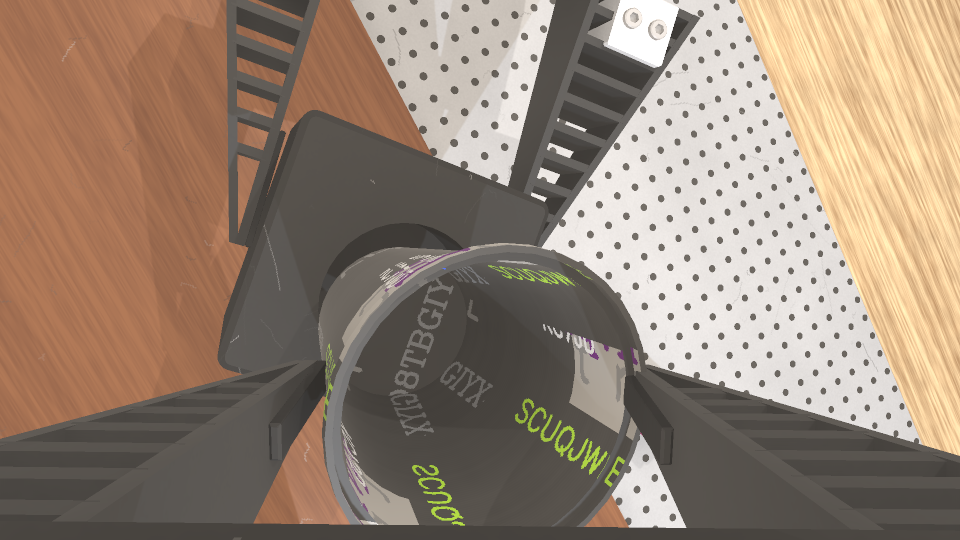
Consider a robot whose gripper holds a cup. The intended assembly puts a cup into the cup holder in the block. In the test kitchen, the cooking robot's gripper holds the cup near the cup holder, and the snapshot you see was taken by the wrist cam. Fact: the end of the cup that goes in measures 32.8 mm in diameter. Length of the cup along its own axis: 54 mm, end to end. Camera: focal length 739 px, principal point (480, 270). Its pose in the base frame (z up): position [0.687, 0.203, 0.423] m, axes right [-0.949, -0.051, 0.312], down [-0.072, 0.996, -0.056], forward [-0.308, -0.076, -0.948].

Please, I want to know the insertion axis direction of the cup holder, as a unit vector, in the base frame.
[0.00, -0.17, -0.98]
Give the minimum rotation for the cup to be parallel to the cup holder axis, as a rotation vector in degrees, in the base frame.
[4, 5, -1]
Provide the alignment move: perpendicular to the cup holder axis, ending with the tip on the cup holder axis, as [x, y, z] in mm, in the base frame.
[-3.2, -2.2, 0.4]
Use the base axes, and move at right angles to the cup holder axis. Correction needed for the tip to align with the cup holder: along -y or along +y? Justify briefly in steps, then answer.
Move right ≈ 3.5 mm, along [-0.99, -0.11, 0.02]
Move down in the image ≈ -1.9 mm, along [-0.11, 0.98, -0.17]
y: 3.5 × -0.11 + -1.9 × 0.98 = -2.2 mm
Answer: -y
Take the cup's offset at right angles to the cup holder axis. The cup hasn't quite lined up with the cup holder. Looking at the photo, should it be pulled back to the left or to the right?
It should be pulled back to the right.
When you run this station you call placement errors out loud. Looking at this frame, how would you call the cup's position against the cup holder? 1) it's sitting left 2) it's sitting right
1
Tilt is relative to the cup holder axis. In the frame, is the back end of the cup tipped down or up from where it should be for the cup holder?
down
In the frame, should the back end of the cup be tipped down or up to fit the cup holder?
up
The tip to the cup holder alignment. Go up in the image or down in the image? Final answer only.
Up
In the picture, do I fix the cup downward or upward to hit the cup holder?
Fix it upward in the picture.
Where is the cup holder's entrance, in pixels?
(404, 307)
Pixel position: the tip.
(396, 324)
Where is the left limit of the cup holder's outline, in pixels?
(318, 311)
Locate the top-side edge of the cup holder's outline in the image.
(403, 223)
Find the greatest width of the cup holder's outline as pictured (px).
169
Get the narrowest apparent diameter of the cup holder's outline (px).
162
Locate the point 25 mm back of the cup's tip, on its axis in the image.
(435, 358)
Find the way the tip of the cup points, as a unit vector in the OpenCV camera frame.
[-0.38, -0.18, 0.91]
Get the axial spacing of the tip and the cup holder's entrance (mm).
9.2
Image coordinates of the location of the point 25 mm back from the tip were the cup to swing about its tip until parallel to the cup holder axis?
(423, 350)
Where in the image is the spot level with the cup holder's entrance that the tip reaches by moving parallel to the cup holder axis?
(388, 316)
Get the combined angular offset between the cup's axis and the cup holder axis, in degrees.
6
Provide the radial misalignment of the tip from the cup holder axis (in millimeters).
3.9
